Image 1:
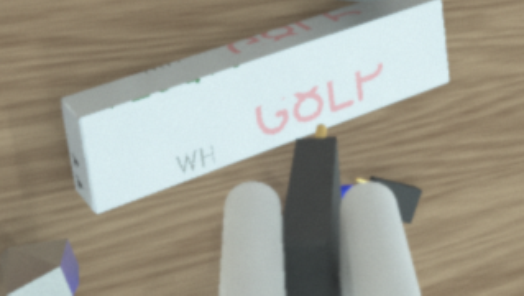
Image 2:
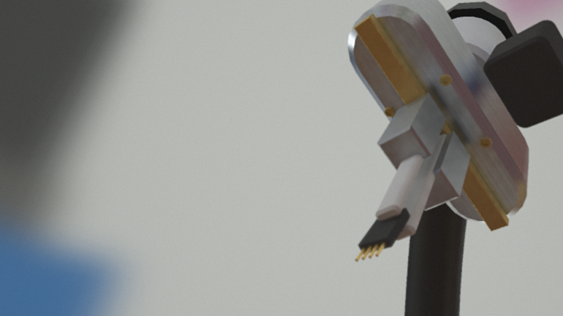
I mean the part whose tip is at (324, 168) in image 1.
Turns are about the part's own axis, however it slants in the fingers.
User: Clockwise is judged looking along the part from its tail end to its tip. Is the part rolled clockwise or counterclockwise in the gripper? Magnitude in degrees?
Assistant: 5 degrees counterclockwise
